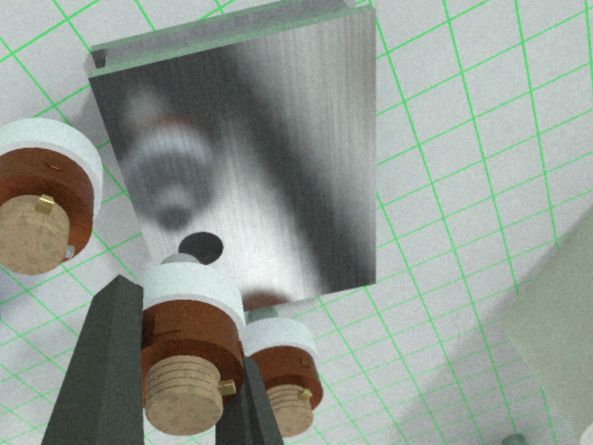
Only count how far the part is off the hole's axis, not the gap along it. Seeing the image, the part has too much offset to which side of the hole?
The left

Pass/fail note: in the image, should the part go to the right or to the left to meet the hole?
To the right

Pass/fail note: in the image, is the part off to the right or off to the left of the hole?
Off to the left

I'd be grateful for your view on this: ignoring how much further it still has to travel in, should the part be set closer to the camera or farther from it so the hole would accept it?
farther

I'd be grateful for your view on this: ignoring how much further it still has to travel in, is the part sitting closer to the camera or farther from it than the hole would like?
closer

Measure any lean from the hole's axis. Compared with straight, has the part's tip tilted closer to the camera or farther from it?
Farther from the camera.

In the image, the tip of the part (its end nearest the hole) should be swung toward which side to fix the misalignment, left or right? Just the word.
left

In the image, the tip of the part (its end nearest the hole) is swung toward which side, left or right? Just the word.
right

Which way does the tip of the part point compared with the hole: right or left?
Right
